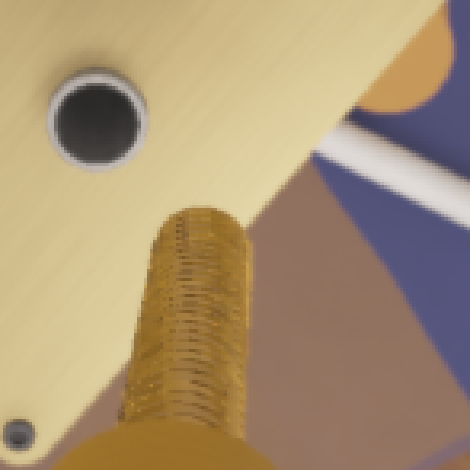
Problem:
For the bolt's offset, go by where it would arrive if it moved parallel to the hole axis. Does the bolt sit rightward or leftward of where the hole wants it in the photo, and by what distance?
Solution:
Rightward, 13.9 mm

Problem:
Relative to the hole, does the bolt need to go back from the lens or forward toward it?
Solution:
Forward toward the lens, 3.0 mm.

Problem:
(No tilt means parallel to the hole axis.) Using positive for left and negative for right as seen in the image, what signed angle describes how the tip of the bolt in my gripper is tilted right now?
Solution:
-4°

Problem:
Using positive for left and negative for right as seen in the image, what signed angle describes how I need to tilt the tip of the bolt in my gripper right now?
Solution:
4°
